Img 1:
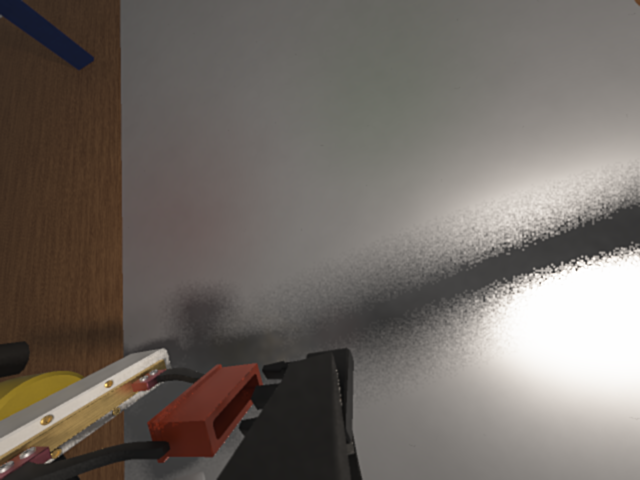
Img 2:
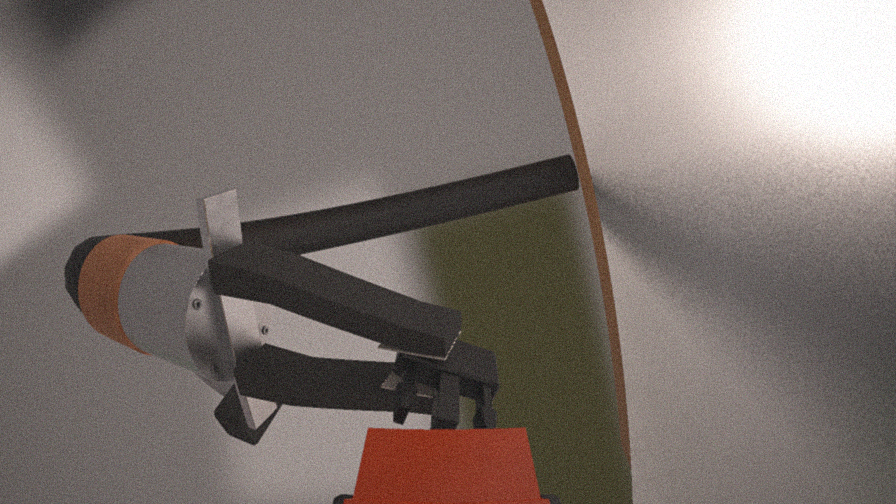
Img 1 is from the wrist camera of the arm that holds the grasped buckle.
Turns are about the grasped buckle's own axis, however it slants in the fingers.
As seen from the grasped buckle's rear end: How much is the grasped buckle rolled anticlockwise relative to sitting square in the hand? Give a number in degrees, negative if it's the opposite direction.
20.5
